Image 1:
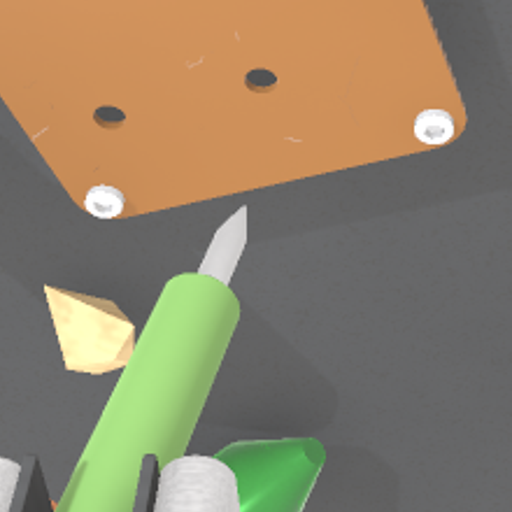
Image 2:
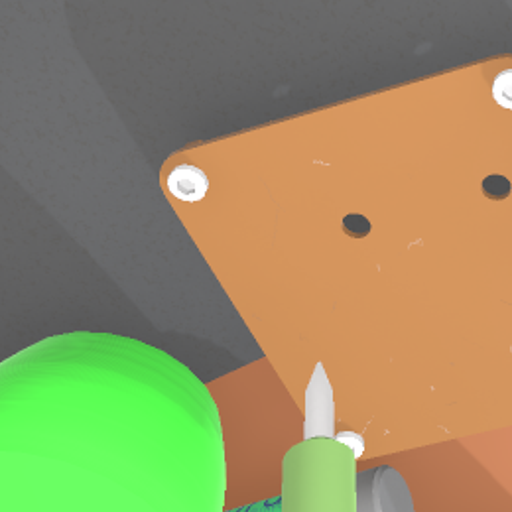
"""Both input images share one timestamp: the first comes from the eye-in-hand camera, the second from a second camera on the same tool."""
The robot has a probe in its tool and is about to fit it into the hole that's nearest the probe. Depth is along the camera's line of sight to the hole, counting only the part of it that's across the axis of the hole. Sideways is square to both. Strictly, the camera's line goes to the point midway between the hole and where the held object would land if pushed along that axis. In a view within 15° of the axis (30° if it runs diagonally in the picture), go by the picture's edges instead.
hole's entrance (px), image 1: (261, 81)
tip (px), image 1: (244, 207)
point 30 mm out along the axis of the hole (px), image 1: (241, 225)
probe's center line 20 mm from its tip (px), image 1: (197, 312)
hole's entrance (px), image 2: (355, 225)
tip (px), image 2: (319, 363)
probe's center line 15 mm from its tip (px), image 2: (319, 440)
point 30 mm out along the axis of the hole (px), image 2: (321, 334)
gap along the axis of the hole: 31 mm
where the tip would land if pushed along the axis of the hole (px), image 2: (354, 248)
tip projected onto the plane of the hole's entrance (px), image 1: (264, 57)
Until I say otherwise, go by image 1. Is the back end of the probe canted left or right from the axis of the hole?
left
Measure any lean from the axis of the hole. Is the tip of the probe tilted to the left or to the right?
The tip is tilted to the right.
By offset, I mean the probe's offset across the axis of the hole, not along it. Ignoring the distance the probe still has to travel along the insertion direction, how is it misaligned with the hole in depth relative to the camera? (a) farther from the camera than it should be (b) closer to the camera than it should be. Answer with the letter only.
b
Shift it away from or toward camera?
Away
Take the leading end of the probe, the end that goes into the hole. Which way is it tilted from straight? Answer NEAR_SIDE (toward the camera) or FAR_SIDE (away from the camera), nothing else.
FAR_SIDE
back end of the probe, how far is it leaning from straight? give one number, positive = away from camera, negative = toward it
-6°
